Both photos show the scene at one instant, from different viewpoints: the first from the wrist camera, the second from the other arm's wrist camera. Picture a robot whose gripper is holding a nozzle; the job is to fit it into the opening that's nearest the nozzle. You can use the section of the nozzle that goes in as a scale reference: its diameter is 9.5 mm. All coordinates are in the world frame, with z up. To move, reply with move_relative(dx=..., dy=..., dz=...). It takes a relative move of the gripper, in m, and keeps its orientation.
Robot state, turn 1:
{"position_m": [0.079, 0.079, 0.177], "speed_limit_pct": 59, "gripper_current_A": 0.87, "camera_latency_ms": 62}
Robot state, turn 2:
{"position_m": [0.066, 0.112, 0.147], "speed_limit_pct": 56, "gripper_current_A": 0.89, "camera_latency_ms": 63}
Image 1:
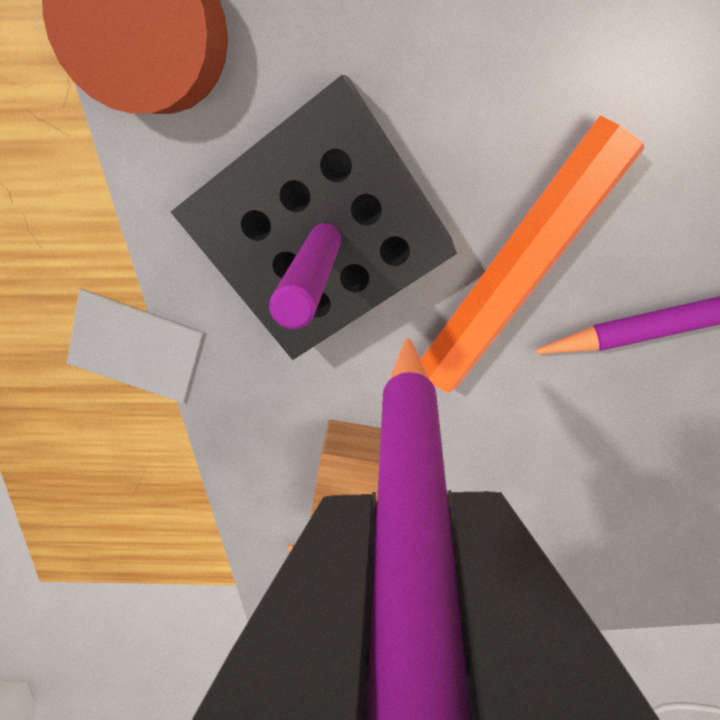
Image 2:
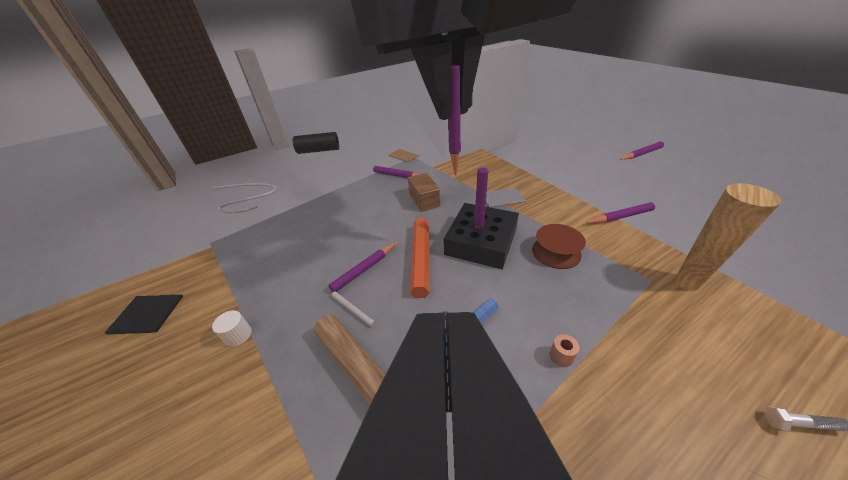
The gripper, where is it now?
[0.066, 0.112, 0.147]
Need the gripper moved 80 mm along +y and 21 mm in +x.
move_relative(dx=0.021, dy=0.080, dz=0.000)
